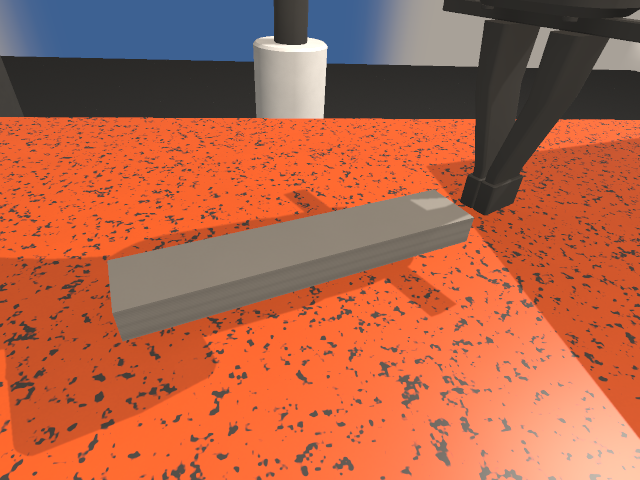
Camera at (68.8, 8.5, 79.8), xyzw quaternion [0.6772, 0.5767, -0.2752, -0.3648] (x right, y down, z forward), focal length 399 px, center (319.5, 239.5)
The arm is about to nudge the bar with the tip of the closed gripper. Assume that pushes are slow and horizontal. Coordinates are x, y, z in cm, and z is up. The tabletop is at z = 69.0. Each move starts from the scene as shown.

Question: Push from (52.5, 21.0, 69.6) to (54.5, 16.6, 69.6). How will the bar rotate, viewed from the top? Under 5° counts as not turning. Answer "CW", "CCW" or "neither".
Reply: neither

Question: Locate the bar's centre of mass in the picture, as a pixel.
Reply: (310, 249)

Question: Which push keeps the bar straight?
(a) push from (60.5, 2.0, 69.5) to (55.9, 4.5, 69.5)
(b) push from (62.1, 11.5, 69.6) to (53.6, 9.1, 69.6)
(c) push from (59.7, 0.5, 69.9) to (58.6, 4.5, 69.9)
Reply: (c)

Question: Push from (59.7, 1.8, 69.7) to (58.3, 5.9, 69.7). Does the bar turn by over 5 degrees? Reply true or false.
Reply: false

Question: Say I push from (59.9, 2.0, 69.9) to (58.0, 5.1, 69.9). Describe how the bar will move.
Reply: It slides along with almost no turn.
